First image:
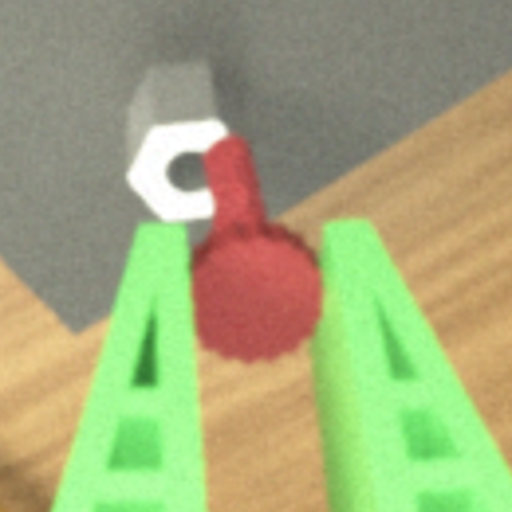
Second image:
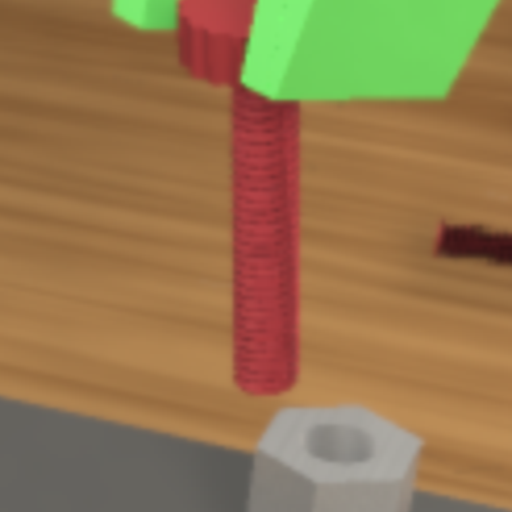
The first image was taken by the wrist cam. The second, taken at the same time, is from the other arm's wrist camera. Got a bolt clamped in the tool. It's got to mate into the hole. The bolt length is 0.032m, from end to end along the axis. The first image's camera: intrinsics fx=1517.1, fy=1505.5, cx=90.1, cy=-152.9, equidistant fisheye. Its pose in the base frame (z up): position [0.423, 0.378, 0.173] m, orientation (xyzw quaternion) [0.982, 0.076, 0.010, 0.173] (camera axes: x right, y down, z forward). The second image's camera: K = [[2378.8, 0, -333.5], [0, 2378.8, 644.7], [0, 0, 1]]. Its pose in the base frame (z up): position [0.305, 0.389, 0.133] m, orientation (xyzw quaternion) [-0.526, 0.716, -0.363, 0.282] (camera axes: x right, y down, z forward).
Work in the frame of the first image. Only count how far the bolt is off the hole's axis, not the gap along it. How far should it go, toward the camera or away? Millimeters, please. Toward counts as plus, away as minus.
-4.9 mm
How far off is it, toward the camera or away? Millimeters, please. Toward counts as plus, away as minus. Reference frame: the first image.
+4.9 mm
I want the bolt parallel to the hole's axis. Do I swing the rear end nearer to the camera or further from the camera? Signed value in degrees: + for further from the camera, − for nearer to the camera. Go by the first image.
+9
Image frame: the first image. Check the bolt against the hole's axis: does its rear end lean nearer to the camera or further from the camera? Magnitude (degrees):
nearer, 9 deg
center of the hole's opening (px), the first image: (191, 171)
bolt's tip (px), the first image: (227, 155)
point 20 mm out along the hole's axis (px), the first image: (201, 283)
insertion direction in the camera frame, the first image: [0.01, -0.34, 0.94]
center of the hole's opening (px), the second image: (339, 443)
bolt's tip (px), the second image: (266, 379)
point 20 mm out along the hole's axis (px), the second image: (377, 208)
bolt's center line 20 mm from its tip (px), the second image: (265, 149)
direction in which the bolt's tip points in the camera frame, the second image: [0.16, 0.76, 0.63]
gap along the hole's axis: 5.5 mm
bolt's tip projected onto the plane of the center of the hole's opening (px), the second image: (257, 441)
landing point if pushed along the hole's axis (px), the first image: (223, 128)
